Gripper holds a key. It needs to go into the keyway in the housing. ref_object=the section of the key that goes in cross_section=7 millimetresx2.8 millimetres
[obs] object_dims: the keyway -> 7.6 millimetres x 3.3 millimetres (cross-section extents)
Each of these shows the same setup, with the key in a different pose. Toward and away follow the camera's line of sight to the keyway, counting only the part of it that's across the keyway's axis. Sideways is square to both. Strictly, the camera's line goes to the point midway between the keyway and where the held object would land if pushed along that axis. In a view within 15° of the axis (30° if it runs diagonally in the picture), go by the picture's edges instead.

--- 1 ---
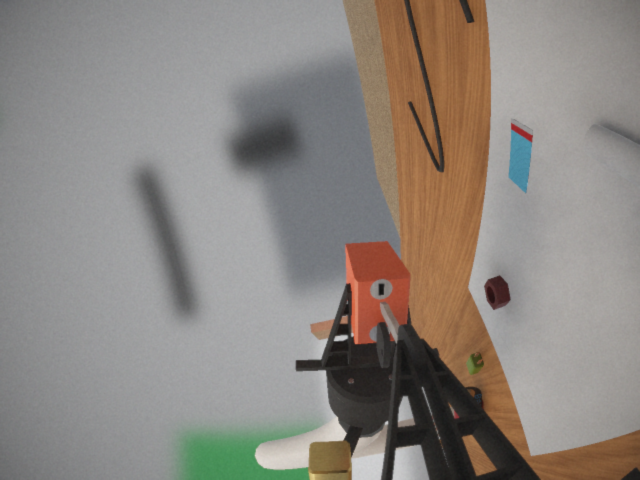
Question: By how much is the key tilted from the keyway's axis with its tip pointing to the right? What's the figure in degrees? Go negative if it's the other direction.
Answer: -3.6
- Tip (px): (382, 303)
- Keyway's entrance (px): (381, 289)

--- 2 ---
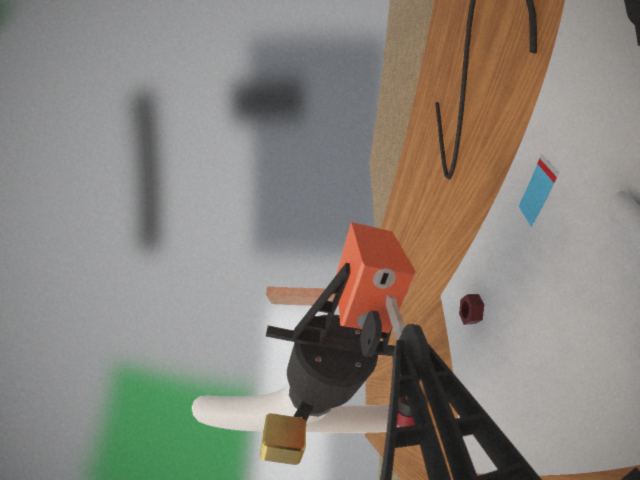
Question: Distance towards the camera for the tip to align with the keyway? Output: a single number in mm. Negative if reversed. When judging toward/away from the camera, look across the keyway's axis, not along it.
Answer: 1.2
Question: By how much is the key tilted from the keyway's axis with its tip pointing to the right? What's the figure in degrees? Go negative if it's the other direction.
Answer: 0.2
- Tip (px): (389, 296)
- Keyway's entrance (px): (384, 278)

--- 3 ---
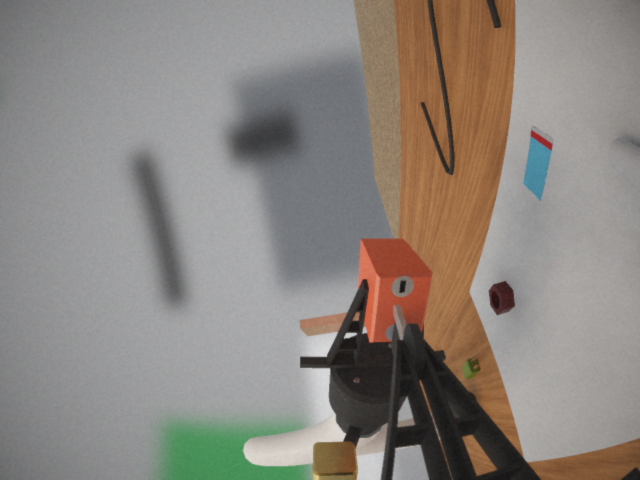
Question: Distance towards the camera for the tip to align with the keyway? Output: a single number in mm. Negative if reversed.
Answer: 2.9
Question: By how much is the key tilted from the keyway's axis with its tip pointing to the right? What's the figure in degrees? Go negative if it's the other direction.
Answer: 3.2
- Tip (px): (396, 306)
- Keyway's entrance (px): (402, 286)

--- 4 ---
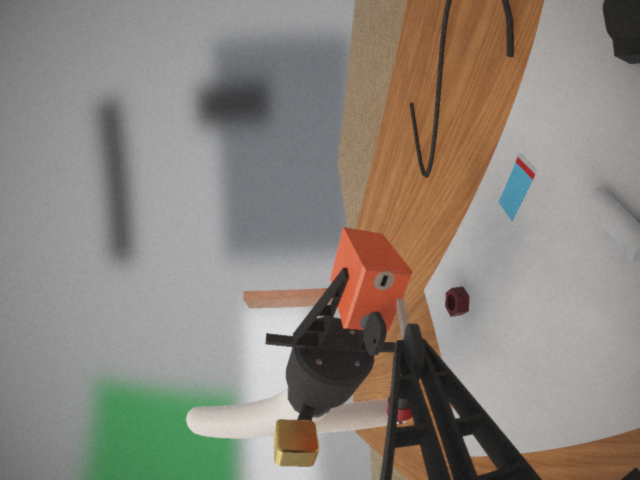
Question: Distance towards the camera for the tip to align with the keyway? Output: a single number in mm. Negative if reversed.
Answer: -1.6
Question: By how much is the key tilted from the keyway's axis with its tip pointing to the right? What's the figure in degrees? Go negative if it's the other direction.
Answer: 9.6
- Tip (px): (399, 299)
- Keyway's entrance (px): (384, 280)

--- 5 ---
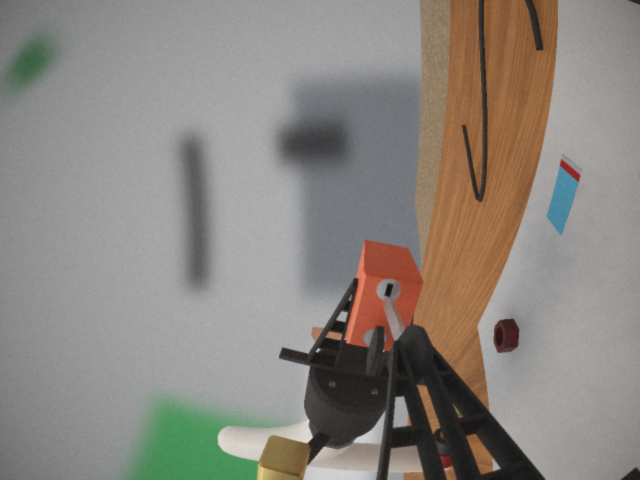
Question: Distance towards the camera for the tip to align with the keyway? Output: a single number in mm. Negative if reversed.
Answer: 3.5
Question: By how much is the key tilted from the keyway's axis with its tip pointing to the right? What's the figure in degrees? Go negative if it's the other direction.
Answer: -7.5
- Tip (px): (387, 298)
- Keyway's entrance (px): (388, 290)

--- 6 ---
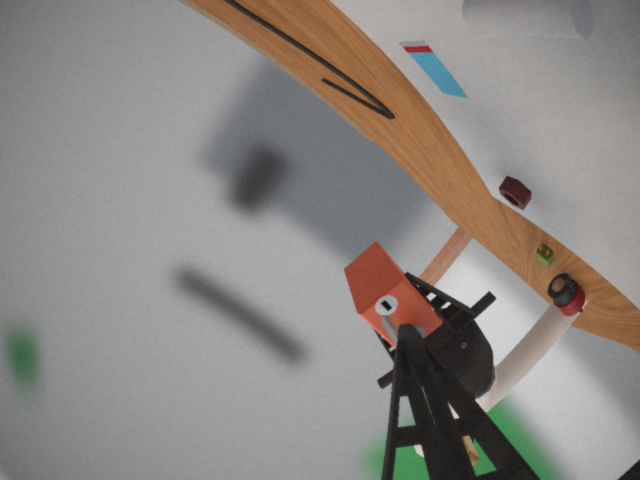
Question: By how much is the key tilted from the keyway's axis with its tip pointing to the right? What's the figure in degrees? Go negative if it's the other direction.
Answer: -4.6
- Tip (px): (383, 316)
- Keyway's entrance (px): (386, 305)

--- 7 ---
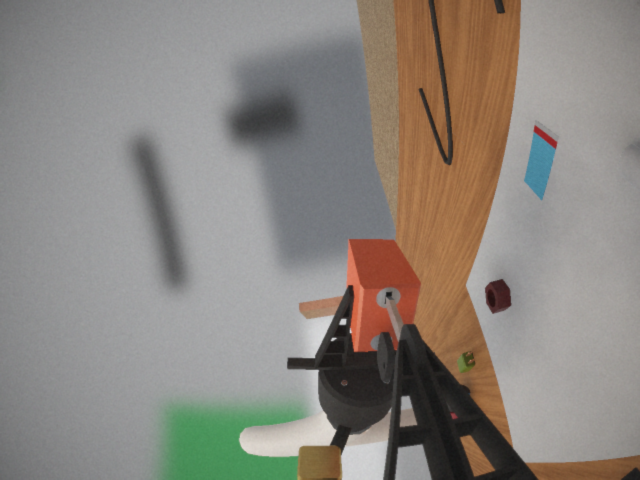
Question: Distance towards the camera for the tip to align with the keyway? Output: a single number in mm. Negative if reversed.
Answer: 0.0
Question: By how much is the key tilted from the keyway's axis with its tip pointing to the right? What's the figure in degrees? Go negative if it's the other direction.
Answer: 0.0
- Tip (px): (388, 298)
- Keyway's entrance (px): (388, 297)

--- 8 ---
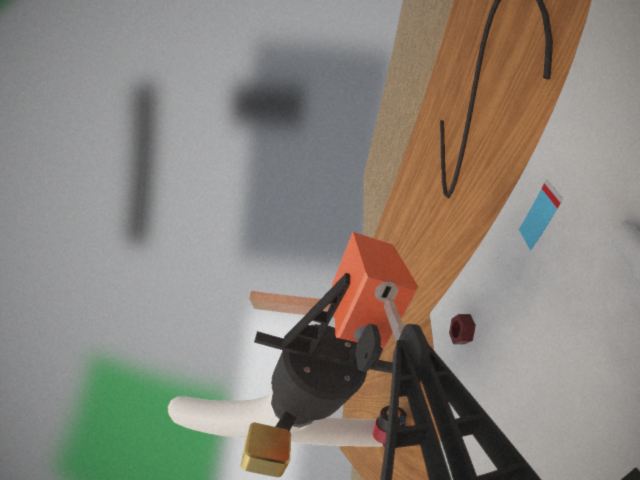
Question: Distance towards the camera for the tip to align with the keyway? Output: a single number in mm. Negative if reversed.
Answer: -0.8
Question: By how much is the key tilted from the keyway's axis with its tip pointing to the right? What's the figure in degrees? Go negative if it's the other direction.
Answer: -0.6
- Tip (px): (387, 299)
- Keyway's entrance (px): (386, 292)
